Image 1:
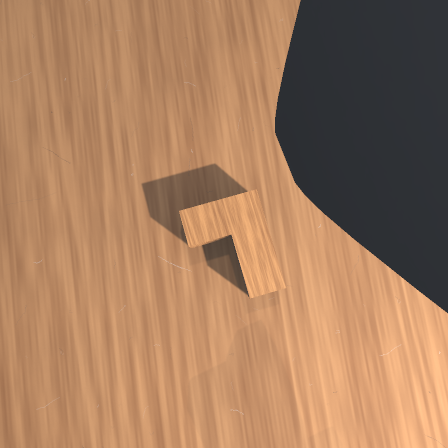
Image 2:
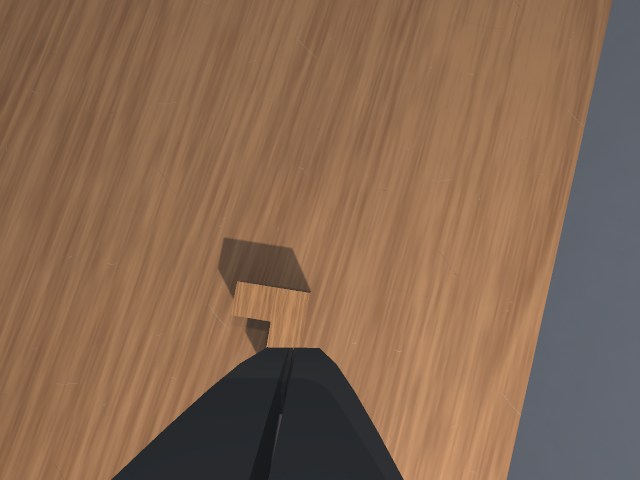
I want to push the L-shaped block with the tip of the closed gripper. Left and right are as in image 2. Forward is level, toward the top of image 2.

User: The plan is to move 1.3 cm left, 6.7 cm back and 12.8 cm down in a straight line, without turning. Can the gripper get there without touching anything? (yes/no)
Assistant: yes
